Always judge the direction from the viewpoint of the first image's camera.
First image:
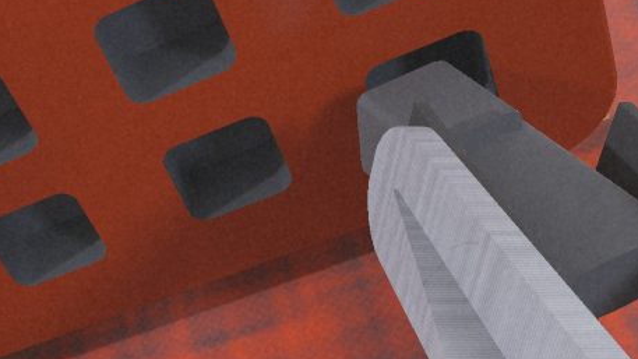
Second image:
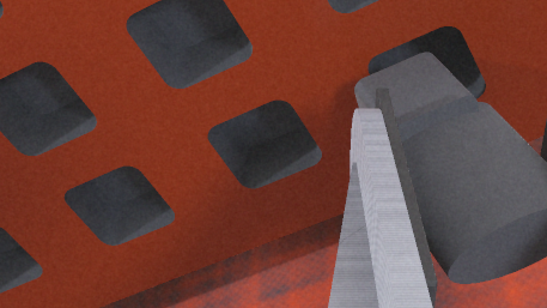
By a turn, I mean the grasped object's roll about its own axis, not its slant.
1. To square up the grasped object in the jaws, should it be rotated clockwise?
Yes

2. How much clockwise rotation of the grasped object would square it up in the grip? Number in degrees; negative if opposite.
17
